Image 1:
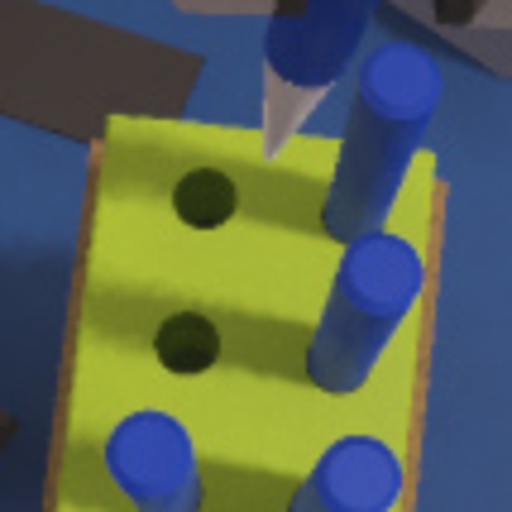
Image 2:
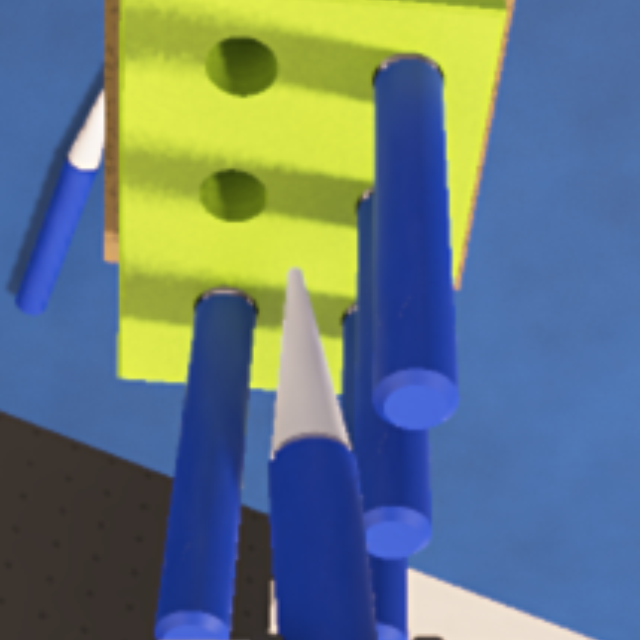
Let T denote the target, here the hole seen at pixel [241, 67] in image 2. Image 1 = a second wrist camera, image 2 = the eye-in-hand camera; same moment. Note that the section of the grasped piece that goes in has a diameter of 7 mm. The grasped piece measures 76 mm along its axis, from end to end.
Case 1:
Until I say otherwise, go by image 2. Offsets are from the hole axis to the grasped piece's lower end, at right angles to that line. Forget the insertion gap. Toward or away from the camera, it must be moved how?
Toward the camera
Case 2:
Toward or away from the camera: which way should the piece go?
Toward the camera
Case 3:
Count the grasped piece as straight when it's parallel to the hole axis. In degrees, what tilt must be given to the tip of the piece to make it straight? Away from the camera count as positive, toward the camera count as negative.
-4°
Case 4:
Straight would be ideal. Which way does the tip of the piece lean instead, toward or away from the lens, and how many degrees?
Away from the lens, 4°
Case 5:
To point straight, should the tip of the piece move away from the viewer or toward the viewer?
toward
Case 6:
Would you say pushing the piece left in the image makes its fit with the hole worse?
No
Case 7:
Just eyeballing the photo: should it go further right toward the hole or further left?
It should go further left.
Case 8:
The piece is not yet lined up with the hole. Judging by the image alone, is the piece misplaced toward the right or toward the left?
Toward the right
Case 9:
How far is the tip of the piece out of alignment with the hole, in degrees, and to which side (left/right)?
5 degrees, left
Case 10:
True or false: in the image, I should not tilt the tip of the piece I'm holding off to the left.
True
